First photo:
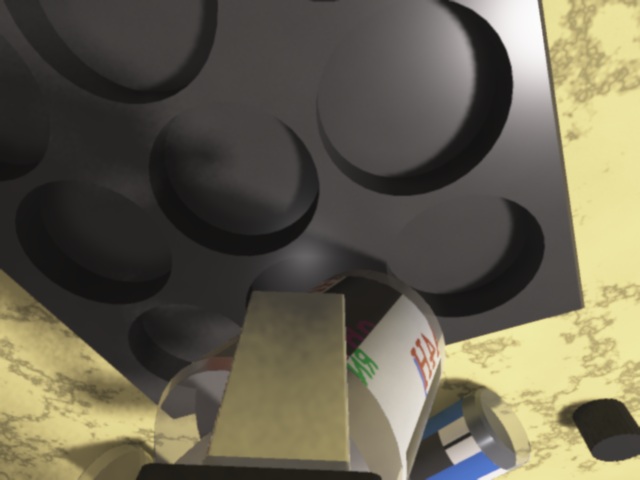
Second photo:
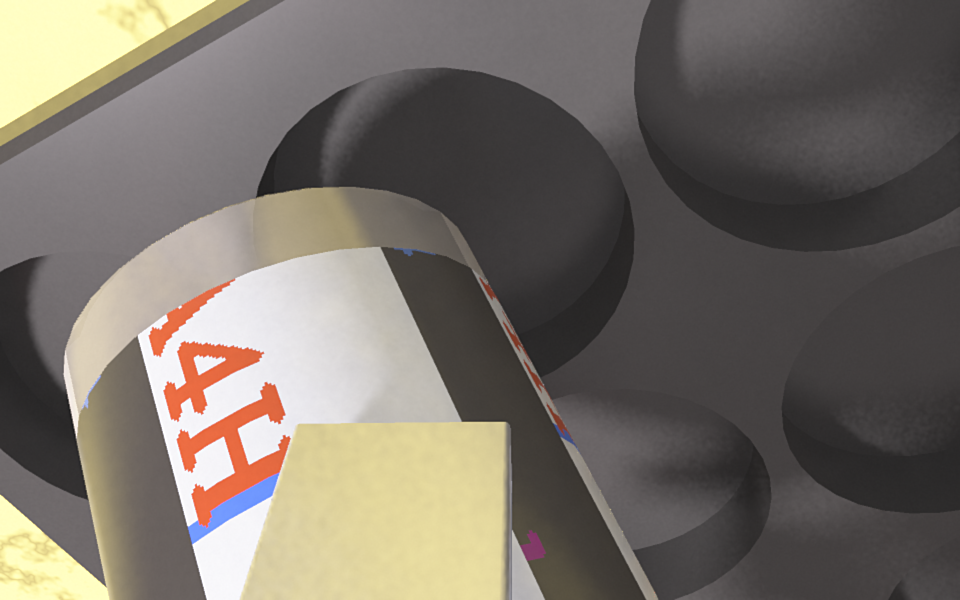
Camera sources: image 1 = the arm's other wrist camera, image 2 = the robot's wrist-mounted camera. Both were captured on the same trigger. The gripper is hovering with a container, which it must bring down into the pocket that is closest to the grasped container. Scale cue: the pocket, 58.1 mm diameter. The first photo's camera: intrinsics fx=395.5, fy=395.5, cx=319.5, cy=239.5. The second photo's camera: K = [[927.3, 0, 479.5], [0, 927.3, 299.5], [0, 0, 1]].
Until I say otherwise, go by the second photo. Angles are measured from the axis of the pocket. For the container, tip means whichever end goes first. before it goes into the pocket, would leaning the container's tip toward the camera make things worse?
yes
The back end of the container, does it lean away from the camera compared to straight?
Yes
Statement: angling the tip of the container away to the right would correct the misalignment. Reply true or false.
true
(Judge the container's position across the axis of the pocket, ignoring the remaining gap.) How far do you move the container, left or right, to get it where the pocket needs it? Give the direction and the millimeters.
20.3 mm right
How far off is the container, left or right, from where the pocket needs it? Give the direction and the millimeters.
20.3 mm left
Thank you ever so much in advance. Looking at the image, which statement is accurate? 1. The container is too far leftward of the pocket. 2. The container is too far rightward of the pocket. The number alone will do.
1
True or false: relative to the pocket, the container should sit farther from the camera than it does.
False
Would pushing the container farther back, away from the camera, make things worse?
Yes
